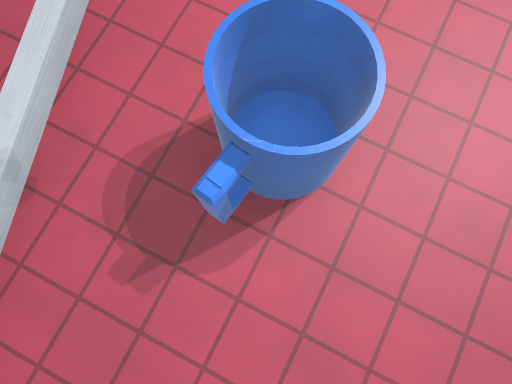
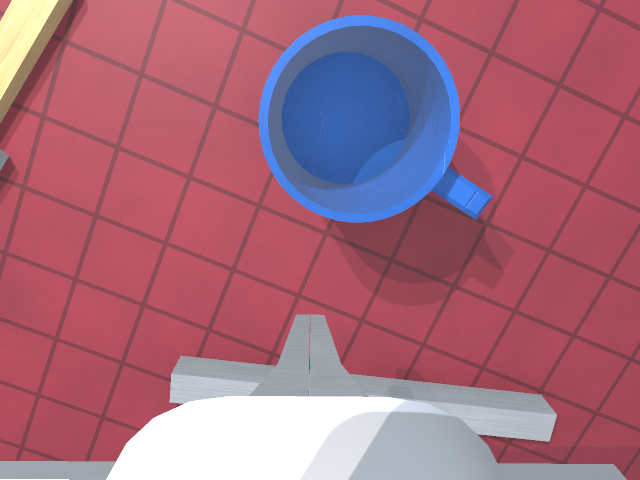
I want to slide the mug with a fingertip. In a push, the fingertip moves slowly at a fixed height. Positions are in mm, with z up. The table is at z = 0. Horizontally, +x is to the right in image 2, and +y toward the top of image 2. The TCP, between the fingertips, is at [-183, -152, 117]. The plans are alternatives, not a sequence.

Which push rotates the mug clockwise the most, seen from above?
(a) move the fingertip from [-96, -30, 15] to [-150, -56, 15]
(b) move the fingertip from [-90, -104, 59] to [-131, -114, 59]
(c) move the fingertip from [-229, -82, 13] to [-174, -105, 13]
(b)

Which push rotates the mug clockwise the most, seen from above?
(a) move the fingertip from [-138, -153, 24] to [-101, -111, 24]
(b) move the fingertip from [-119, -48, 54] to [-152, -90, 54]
(b)

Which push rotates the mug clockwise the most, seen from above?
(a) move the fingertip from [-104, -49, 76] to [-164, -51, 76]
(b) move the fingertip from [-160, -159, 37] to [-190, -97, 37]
(b)
